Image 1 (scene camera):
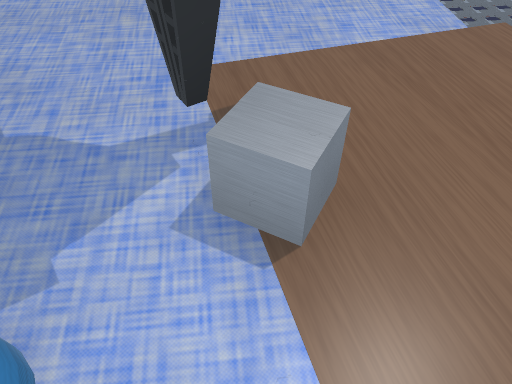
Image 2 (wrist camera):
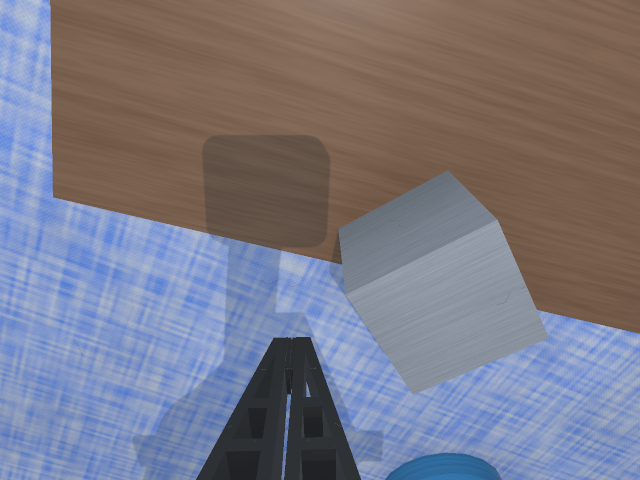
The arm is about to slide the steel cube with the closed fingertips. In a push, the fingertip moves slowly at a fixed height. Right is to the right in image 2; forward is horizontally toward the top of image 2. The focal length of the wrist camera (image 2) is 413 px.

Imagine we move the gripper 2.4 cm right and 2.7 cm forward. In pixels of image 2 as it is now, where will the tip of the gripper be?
[372, 279]

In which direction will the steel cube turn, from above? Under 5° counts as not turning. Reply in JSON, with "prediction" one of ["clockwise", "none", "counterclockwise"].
{"prediction": "clockwise"}
